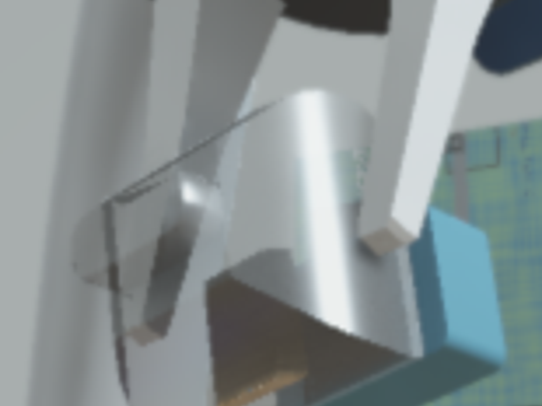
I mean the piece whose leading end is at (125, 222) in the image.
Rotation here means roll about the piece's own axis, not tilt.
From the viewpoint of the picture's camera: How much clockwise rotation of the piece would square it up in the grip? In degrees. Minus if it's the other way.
6
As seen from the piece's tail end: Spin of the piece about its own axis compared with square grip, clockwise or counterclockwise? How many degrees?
Clockwise, 6 deg
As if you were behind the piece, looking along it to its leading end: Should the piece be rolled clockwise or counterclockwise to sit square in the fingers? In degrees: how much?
Counterclockwise, 6 deg
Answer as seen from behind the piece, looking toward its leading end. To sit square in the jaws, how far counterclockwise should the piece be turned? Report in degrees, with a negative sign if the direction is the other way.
6
